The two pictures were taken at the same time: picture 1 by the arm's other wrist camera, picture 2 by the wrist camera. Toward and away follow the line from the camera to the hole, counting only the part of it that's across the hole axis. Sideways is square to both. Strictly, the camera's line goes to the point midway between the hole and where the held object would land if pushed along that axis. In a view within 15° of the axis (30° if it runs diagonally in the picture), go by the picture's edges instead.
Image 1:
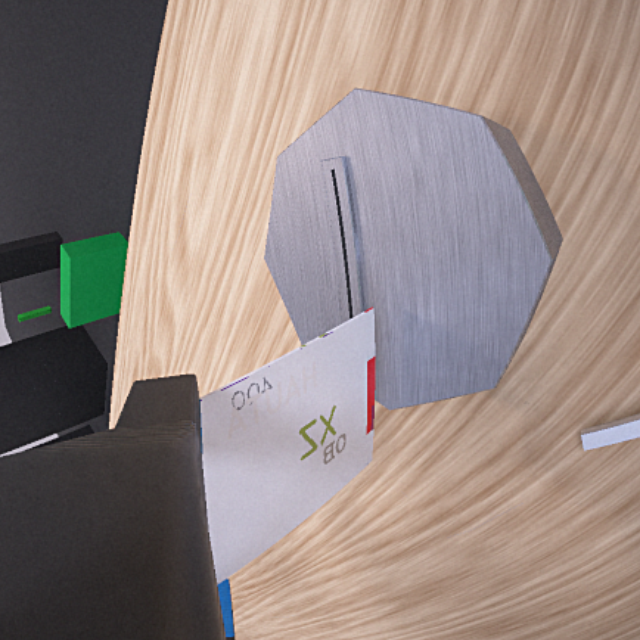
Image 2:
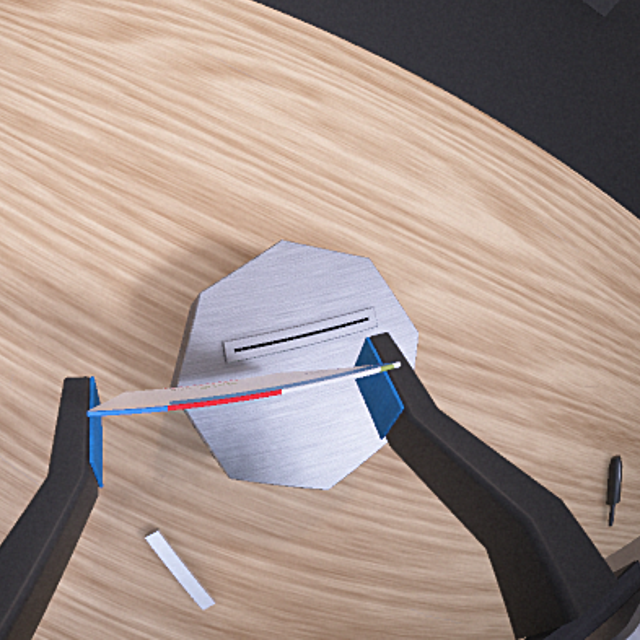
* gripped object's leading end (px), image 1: (374, 391)
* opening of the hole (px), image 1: (345, 258)
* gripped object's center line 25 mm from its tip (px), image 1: (325, 429)
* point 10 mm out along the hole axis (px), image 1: (326, 264)
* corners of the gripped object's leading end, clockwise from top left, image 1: (371, 311), (374, 312), (372, 457), (370, 456)
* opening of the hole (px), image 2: (305, 335)
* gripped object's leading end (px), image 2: (204, 385)
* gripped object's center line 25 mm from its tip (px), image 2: (212, 387)
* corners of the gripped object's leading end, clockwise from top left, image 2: (128, 391), (276, 373), (277, 375), (129, 394)
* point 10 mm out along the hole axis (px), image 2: (314, 332)
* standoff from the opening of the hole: 4.6 mm
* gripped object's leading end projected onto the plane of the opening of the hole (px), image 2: (202, 384)
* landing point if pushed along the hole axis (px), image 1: (381, 385)

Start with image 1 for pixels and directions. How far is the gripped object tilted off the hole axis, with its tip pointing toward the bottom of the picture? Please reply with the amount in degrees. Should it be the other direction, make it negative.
-1

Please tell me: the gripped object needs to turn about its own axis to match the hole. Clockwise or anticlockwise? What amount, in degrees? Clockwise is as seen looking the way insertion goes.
3 degrees anticlockwise

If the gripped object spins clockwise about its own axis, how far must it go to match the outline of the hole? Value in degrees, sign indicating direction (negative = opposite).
-3

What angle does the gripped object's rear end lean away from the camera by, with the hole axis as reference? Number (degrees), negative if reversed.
1

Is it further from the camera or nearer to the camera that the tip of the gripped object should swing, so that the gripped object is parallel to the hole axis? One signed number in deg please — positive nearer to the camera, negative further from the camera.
-1
